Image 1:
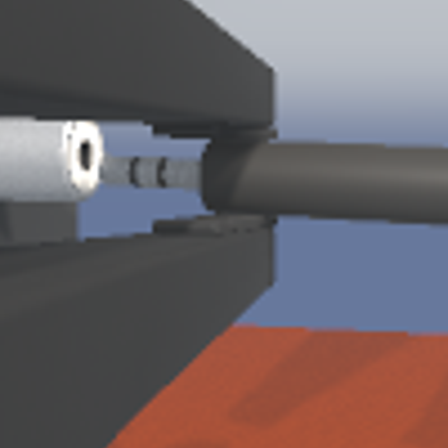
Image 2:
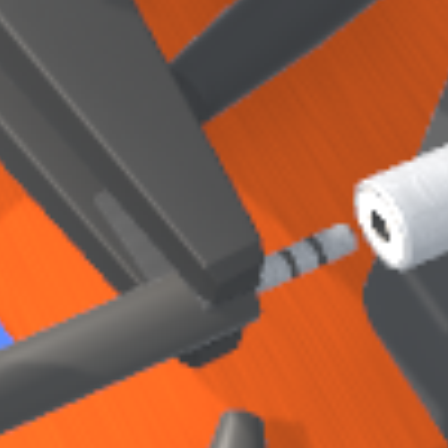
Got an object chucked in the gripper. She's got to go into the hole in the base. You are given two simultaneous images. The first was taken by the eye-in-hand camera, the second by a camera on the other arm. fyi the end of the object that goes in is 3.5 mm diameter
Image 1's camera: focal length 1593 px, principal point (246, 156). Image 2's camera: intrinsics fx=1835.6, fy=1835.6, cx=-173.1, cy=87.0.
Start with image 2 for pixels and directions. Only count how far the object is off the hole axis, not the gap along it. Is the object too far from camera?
Yes

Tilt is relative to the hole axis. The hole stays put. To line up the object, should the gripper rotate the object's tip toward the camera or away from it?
Rotate the tip 2° away from the camera.
